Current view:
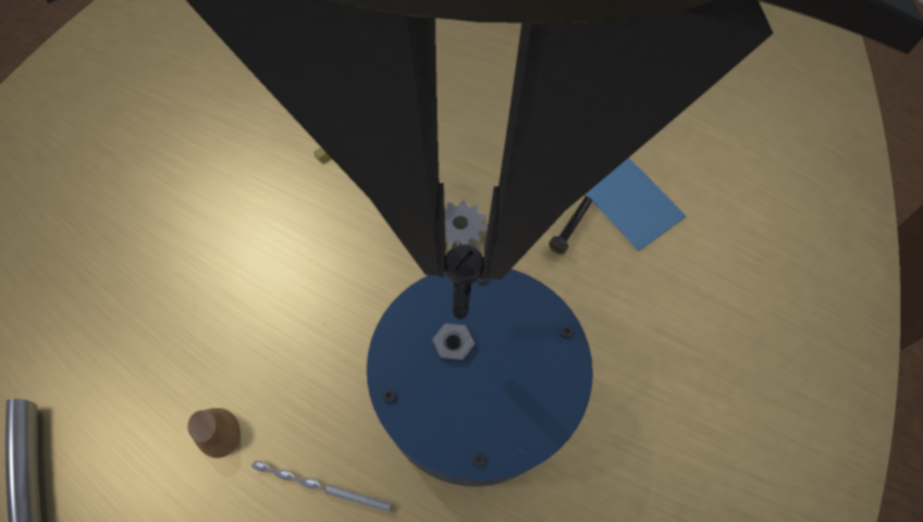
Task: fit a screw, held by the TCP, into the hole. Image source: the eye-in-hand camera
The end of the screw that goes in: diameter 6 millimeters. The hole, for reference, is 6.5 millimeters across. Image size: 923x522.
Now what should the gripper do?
Tilt the screw's rear end 3° away from the camera, pivoting on its lower end. Move the screw 2.1 mm left and 2.8 mm toward the camera. Then push it straight in.

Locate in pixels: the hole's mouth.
(453, 340)

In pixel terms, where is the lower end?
(460, 312)

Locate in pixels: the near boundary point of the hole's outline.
(453, 348)

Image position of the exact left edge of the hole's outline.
(445, 340)

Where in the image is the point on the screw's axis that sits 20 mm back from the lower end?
(462, 291)

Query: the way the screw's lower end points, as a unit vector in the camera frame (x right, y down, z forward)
[-0.03, 0.44, 0.90]

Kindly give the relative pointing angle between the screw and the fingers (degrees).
5

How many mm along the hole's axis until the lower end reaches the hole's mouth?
23.3 mm

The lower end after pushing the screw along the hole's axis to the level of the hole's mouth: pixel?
(459, 334)
